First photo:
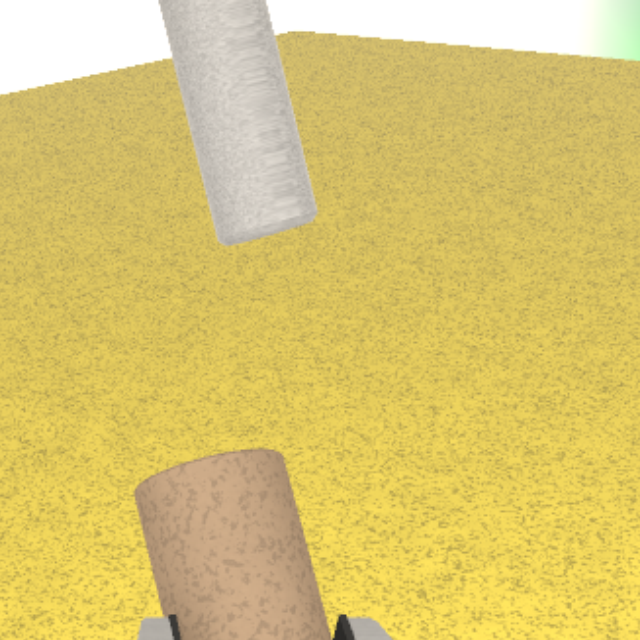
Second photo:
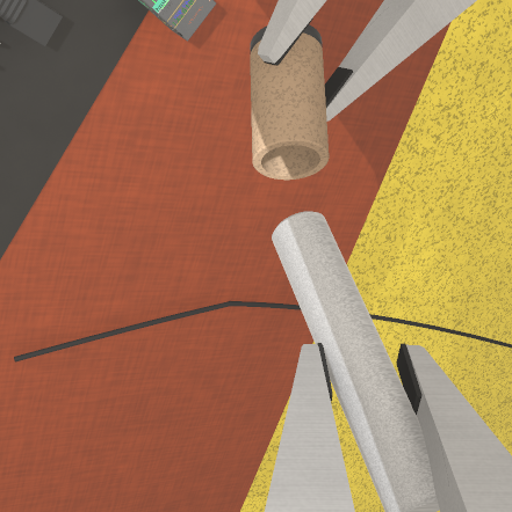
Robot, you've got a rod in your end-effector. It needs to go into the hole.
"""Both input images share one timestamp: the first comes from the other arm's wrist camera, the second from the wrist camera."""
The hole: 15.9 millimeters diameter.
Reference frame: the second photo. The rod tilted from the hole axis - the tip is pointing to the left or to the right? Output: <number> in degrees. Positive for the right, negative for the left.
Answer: -18
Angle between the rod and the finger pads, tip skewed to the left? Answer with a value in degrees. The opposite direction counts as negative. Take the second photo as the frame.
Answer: +16
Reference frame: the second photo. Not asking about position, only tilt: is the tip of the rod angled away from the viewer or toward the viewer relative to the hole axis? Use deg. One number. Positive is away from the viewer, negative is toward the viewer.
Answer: +5
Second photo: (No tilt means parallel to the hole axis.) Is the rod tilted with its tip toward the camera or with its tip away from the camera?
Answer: It's tilted 5° with its tip away from the camera.
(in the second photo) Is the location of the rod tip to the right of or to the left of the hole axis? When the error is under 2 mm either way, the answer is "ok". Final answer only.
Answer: ok
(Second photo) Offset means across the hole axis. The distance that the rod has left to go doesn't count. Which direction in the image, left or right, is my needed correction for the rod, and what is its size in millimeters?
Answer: Left, 1.0 mm
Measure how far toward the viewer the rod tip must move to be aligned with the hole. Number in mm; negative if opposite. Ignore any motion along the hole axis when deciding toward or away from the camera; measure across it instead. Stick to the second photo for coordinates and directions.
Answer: -16.6
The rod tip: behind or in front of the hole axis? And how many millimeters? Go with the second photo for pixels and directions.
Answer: In front, 16.6 mm
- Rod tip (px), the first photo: (268, 233)
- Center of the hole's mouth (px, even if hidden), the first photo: (207, 473)
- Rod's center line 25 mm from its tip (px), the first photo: (223, 48)
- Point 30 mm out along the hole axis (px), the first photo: (156, 270)
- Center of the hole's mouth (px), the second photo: (290, 161)
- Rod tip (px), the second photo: (297, 226)
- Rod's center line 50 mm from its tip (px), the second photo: (379, 413)
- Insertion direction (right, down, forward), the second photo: [0.02, -0.93, 0.36]
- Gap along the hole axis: 28.5 mm
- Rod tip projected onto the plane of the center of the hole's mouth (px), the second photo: (292, 126)
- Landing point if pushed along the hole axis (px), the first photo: (323, 433)
